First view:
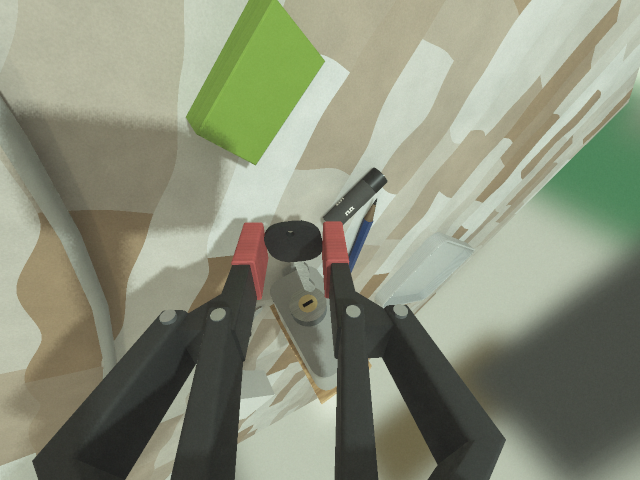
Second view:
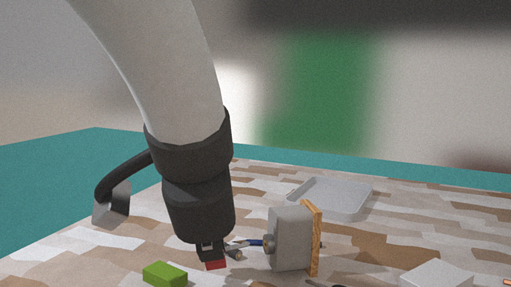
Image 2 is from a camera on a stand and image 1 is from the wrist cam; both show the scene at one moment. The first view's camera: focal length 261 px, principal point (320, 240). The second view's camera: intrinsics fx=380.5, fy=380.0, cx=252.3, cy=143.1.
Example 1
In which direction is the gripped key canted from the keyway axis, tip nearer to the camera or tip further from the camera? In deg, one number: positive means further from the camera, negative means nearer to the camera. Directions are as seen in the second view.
1
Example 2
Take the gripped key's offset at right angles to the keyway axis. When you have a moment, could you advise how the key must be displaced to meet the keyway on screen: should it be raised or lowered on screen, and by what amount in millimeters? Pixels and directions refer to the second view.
Lowered, 3 mm
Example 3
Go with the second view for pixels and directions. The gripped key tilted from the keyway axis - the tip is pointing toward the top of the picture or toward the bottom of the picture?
up
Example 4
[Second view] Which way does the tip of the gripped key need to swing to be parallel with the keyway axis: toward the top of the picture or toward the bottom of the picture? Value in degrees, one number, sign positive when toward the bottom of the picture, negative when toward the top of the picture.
7
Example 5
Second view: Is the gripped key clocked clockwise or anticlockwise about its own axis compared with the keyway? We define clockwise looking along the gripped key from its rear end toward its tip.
clockwise
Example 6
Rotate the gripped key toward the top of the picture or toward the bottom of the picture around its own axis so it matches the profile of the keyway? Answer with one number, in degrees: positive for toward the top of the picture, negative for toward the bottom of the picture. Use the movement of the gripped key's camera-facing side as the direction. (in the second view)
30
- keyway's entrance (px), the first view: (307, 303)
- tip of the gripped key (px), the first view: (311, 290)
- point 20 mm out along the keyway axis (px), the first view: (305, 289)
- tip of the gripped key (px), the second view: (249, 243)
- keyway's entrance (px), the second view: (265, 244)
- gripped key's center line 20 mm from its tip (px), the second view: (234, 246)
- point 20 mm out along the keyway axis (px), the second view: (250, 246)
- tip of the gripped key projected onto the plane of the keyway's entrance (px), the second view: (264, 241)
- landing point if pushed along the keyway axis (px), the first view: (313, 304)
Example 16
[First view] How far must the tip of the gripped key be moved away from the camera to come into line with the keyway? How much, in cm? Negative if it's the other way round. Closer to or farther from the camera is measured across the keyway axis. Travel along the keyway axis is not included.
0.1
